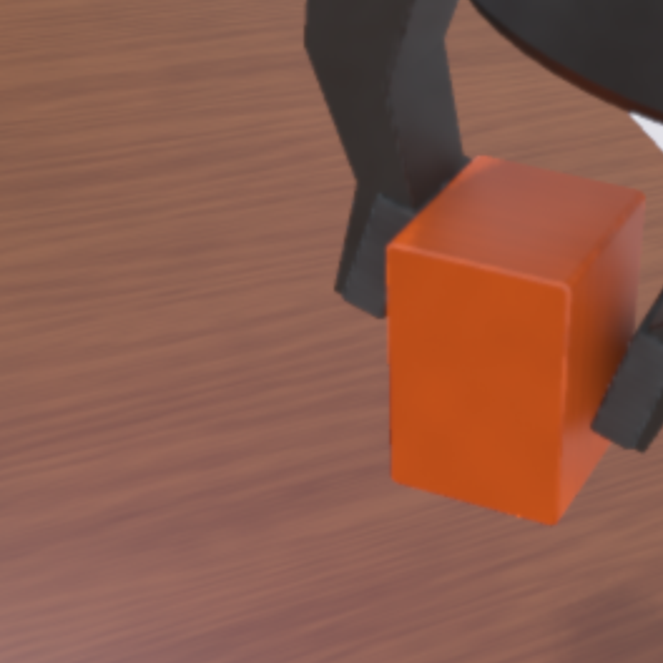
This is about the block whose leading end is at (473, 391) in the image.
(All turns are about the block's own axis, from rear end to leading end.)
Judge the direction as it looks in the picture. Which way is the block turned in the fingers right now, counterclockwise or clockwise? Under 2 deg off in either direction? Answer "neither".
Counterclockwise
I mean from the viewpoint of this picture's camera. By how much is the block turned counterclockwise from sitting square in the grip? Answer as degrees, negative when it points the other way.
18
